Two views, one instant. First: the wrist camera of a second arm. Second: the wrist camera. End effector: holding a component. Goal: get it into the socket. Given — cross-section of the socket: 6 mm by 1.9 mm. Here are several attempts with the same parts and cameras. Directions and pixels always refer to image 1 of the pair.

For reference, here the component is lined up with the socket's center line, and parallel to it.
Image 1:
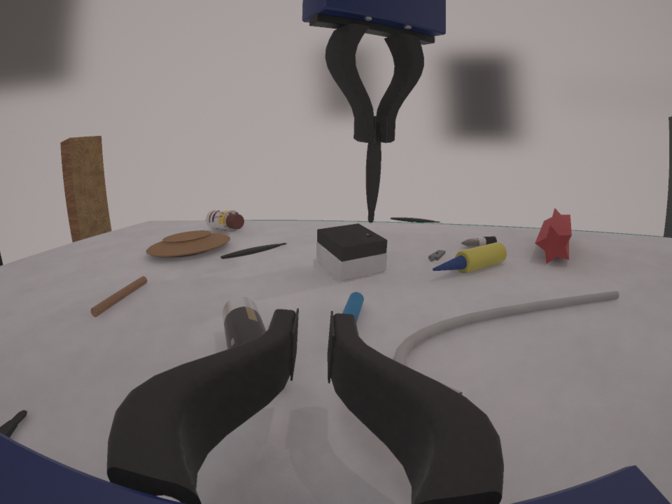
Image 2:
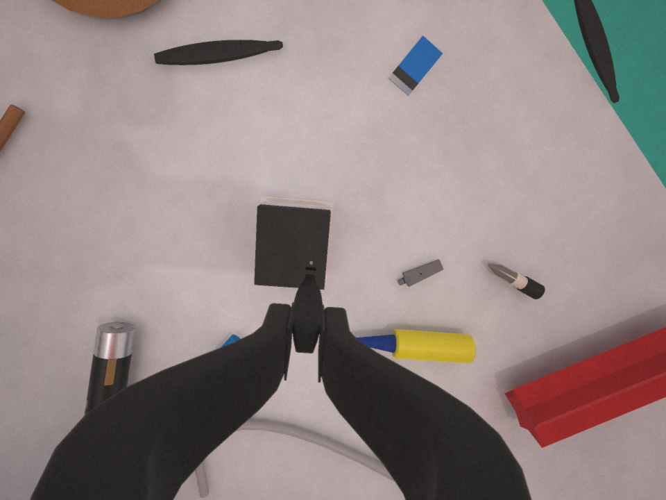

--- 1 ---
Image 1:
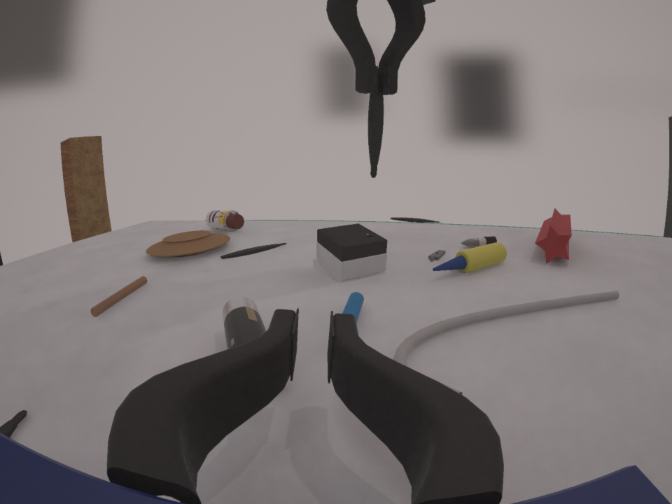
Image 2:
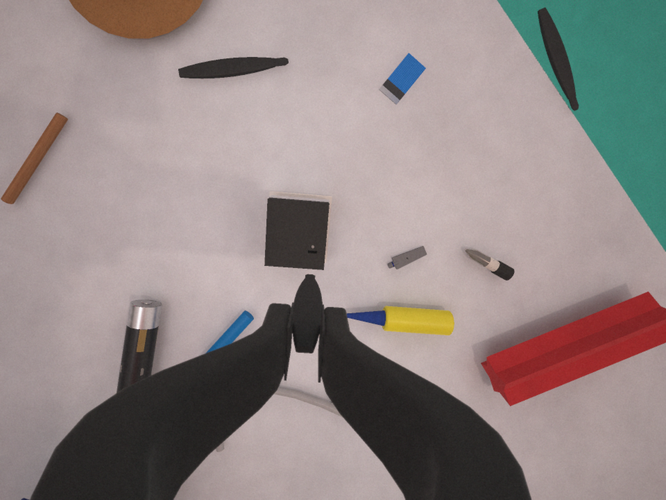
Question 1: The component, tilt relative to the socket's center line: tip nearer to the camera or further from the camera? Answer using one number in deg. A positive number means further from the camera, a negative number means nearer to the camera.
0

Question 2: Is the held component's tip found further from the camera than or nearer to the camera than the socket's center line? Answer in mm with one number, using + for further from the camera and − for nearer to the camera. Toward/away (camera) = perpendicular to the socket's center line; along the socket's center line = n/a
-1.1
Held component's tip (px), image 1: [373, 177]

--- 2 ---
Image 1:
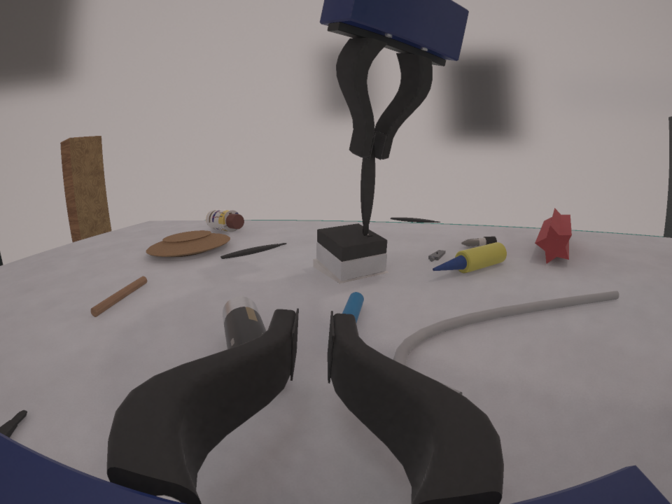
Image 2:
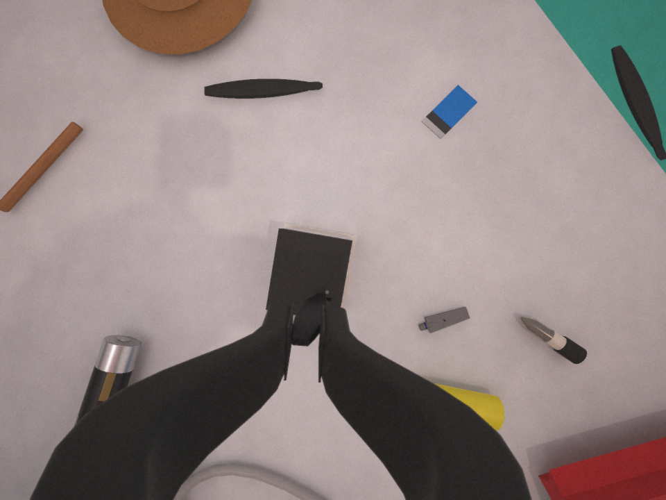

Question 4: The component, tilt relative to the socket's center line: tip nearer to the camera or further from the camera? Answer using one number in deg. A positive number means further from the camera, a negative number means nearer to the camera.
0

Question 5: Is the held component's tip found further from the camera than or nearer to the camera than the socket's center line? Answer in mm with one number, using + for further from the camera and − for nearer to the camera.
0.4
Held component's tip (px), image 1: [365, 235]
